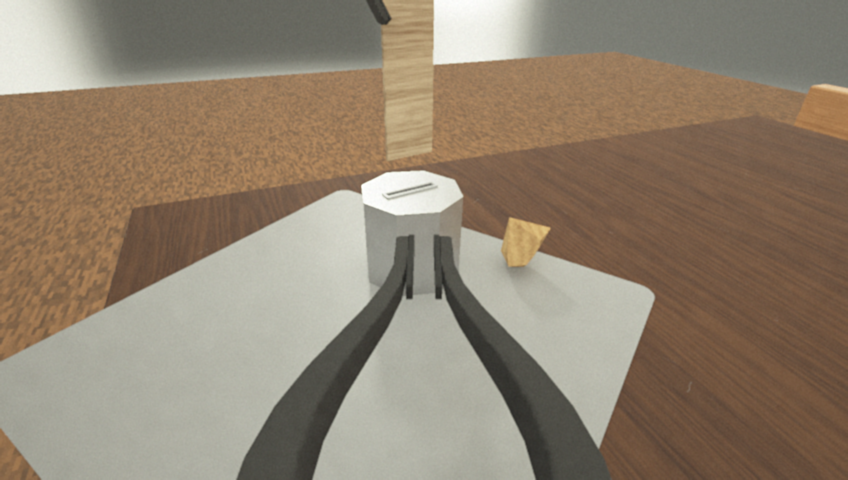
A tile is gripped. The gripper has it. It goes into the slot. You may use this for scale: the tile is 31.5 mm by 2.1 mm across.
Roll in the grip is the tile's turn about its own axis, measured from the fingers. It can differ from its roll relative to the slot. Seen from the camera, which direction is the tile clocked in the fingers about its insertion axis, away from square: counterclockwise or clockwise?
clockwise
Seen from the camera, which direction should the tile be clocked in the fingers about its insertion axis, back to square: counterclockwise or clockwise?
counterclockwise
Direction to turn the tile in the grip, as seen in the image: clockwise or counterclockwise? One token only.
counterclockwise
